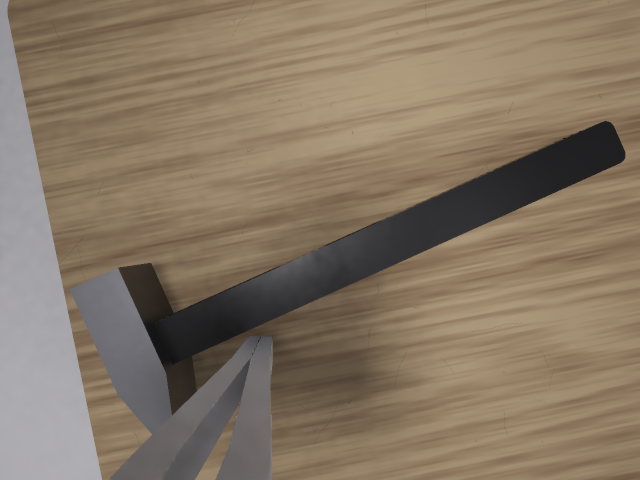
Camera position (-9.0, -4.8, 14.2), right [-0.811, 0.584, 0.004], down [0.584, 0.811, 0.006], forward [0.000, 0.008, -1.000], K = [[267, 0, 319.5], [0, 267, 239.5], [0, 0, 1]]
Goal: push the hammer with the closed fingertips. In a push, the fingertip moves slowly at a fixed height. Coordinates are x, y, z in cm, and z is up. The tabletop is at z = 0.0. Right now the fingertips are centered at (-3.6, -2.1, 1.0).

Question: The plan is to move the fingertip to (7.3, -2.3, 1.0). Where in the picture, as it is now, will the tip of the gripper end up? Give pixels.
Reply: (80, 473)

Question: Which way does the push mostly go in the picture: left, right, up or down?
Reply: left

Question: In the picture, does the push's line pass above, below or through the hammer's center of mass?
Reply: Below it

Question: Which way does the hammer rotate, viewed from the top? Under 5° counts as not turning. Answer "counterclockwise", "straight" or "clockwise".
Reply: clockwise
